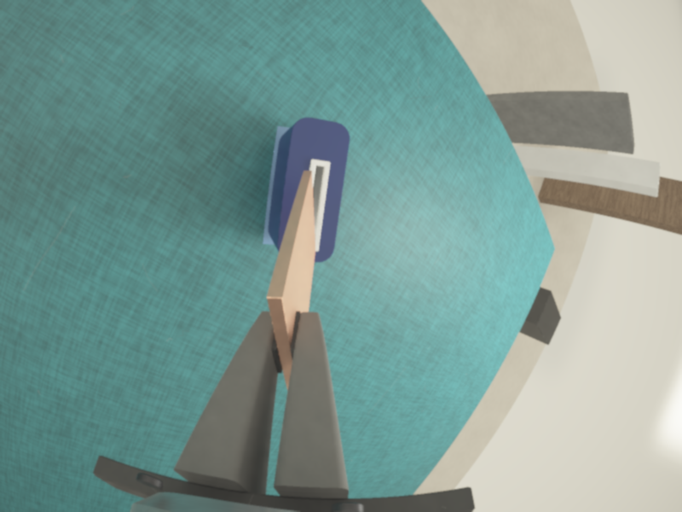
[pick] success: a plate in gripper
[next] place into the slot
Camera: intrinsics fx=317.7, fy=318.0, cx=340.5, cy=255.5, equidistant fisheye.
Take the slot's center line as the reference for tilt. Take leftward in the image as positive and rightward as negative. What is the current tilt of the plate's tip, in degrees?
-16.9°
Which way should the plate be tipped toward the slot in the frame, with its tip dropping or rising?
dropping
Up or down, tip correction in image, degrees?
Down 20.3°
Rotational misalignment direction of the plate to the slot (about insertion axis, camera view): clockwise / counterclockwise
counterclockwise
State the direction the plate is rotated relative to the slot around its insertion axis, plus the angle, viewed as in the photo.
counterclockwise, 11.7°
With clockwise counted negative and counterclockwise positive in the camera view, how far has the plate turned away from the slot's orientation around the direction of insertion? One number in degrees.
+11.7°
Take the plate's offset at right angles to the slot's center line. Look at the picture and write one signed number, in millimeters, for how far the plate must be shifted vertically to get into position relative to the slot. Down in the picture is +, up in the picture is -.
-1 mm
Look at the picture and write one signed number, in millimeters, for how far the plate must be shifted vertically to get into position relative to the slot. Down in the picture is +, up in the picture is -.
-1 mm
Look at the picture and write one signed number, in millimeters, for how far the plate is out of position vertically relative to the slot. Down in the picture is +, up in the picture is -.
+1 mm
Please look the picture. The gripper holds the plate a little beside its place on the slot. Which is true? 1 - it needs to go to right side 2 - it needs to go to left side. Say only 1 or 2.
1
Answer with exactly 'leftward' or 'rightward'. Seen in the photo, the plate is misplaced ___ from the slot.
leftward
